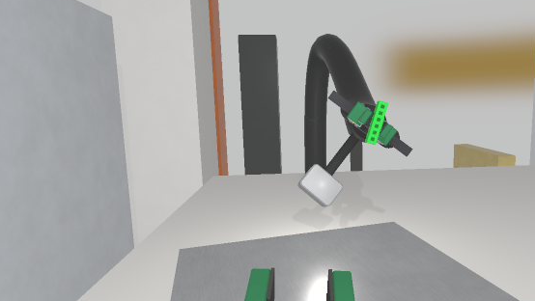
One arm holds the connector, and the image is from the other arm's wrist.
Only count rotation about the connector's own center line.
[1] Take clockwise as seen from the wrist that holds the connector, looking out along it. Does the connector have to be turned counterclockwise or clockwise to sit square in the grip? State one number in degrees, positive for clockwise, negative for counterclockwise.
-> -20

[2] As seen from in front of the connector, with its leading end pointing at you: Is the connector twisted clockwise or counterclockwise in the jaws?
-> counterclockwise

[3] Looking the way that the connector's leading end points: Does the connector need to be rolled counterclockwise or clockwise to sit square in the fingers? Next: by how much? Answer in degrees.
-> counterclockwise, 20°
